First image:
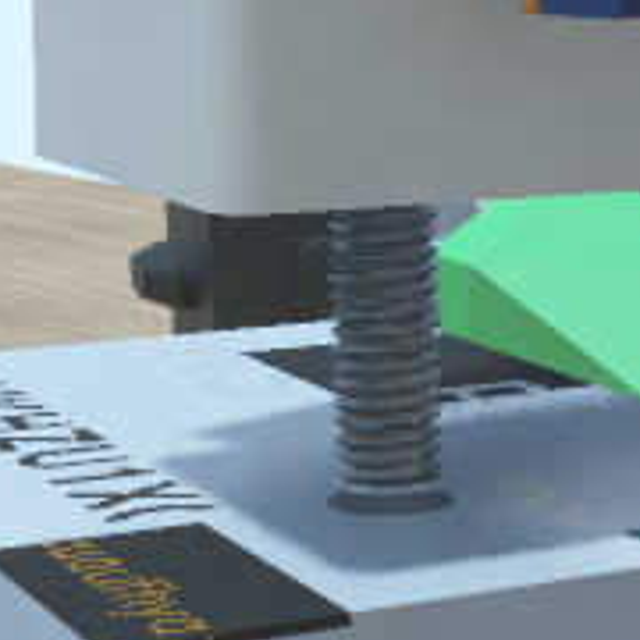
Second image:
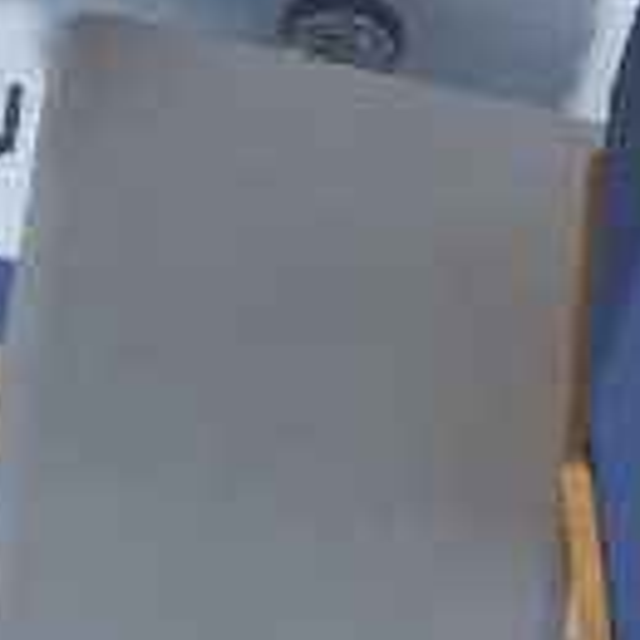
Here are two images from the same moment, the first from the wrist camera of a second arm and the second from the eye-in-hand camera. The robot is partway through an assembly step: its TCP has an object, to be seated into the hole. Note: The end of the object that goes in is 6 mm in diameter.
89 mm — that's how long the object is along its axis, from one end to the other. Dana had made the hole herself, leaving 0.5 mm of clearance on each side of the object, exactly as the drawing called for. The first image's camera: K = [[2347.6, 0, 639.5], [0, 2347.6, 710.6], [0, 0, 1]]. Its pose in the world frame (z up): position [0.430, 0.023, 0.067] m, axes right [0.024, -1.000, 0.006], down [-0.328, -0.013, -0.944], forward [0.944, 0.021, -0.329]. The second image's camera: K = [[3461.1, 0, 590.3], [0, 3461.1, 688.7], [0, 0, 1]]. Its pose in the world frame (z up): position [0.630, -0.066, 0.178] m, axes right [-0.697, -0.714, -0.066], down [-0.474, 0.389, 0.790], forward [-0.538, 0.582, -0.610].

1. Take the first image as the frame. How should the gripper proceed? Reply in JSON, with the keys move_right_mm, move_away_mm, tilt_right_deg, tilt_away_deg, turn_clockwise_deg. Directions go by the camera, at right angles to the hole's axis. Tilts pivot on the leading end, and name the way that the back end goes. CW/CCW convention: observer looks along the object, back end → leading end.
{"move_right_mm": 0.1, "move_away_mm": 0.0, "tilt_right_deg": 0, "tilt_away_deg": 0, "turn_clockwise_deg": 0}
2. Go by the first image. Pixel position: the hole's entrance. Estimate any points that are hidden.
(391, 500)
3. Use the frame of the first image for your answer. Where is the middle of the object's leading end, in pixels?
(389, 483)
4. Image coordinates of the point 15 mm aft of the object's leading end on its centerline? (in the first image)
(382, 204)
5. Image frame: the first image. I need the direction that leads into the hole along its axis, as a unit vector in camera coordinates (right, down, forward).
[-0.01, 0.94, 0.33]
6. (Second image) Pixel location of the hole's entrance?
(342, 37)
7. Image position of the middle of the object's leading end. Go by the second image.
(339, 49)
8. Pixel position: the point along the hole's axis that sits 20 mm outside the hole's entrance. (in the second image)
(299, 302)
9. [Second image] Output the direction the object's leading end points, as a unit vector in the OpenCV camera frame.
[0.06, -0.79, 0.61]
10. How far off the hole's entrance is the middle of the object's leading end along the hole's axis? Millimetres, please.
1.0 mm
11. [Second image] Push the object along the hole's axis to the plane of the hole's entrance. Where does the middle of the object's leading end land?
(341, 37)
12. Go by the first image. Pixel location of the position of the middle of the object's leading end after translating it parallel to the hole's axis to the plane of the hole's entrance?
(390, 500)
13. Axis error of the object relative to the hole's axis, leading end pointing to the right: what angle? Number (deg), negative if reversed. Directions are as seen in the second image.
0
